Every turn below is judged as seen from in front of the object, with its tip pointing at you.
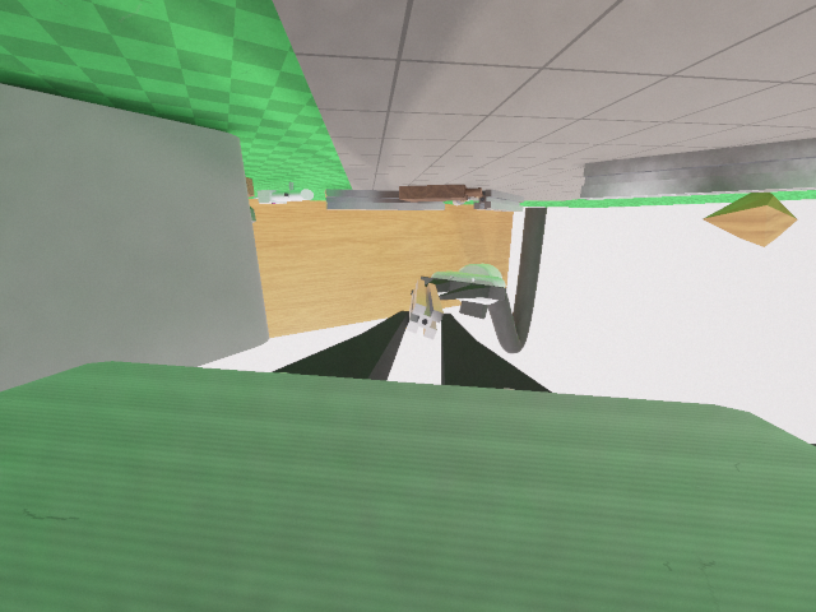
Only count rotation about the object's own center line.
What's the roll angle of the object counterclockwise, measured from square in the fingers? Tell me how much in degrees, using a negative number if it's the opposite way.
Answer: 18
